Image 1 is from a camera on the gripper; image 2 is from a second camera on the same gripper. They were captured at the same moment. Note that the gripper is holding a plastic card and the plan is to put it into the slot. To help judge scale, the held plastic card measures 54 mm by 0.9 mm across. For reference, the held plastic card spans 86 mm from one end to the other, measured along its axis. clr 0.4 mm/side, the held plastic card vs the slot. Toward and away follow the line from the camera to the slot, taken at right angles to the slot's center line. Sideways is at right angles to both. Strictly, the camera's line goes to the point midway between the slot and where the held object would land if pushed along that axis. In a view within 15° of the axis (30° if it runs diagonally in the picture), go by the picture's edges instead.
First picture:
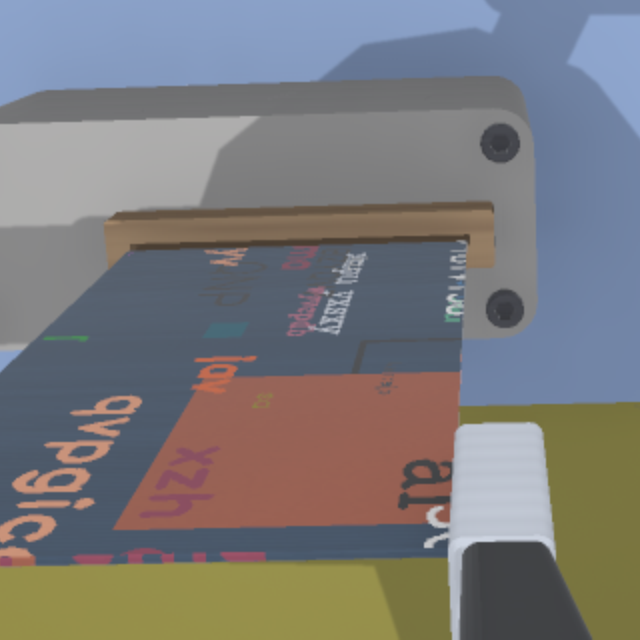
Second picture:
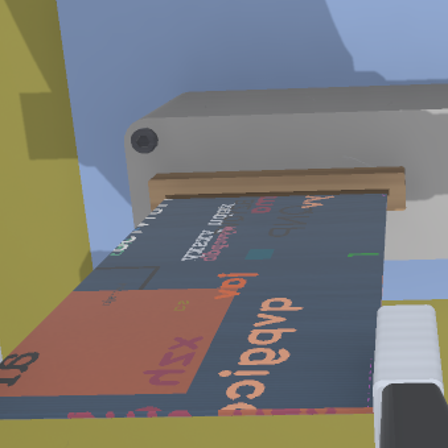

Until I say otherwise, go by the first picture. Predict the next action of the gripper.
It's lined up and straight, so slide it straight in.
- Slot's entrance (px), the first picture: [299, 244]
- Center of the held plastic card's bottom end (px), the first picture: [297, 248]
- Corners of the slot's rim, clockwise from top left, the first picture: [133, 243], [465, 234], [466, 245], [134, 254]
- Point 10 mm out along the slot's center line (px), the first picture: [288, 263]
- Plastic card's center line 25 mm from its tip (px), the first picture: [266, 302]
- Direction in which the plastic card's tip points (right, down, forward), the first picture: [0.02, -0.22, 0.98]
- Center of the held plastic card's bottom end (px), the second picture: [275, 197]
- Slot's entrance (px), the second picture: [276, 195]
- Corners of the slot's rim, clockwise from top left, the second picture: [167, 194], [386, 188], [387, 195], [168, 201]
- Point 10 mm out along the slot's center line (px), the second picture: [269, 208]
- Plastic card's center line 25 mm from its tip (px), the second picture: [255, 235]
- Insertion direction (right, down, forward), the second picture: [0.02, -0.23, 0.97]
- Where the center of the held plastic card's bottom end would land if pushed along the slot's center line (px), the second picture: [276, 195]
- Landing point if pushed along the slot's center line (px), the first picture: [299, 244]
